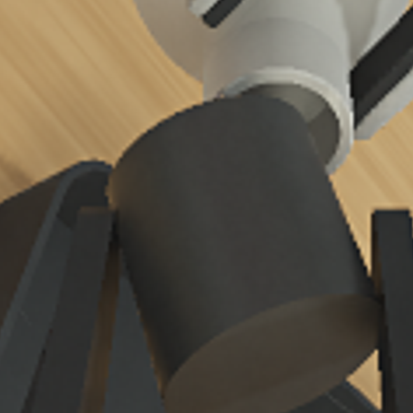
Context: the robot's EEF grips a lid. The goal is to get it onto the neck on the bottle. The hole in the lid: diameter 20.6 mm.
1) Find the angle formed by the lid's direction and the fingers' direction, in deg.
25°

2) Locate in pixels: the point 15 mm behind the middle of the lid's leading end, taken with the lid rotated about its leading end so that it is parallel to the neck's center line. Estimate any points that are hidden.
(204, 253)

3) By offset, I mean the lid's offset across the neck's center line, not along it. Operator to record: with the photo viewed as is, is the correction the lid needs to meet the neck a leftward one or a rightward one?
Rightward

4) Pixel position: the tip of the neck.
(278, 134)

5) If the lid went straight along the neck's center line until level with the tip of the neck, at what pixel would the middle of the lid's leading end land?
(210, 131)

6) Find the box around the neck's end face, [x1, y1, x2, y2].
[201, 69, 354, 196]

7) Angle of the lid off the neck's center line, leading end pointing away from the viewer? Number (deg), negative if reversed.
-18

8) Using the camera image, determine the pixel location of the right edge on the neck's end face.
(354, 134)

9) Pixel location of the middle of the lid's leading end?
(208, 161)

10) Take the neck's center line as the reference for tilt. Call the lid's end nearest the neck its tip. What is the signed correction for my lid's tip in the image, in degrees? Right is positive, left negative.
18°

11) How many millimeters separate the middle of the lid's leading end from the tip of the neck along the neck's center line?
5.5 mm
